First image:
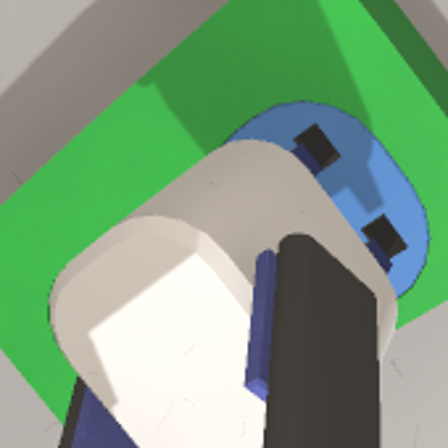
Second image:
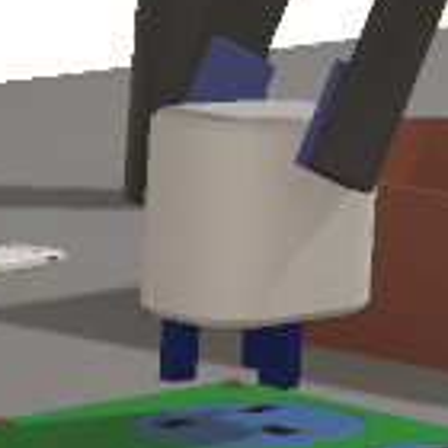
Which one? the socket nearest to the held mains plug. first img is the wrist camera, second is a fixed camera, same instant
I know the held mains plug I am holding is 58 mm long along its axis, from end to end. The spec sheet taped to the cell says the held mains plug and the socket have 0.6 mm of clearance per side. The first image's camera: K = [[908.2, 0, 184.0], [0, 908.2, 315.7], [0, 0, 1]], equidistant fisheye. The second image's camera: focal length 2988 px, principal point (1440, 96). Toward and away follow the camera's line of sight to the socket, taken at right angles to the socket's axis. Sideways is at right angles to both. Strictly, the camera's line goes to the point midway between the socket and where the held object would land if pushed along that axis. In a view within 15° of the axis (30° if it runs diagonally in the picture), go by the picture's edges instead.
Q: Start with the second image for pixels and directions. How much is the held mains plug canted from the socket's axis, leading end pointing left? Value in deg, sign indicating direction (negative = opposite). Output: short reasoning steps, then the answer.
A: Leading end at (251, 380)
50 mm back along its center line: (265, 147)
If it were straight, that would be at (265, 147)
The difference has a component of 0.4 px right
At about 5.1 px/mm, that's 0.4 / 5.1 = 0.1 mm
Its back end leans asin(0.1 / 50) = 0° that way
Final answer: 0
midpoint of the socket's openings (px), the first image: (314, 218)
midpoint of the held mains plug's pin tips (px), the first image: (301, 234)
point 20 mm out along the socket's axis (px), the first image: (285, 254)
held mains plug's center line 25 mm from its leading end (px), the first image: (261, 286)
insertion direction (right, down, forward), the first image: [0.38, -0.42, 0.82]
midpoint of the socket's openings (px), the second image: (249, 423)
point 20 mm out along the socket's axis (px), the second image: (254, 330)
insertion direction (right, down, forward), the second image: [-0.09, 0.99, 0.09]
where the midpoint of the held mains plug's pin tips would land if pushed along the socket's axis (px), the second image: (249, 423)
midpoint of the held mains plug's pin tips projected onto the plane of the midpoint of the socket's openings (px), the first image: (314, 218)

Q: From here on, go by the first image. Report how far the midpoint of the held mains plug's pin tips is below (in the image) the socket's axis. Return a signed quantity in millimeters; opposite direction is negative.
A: 0.0
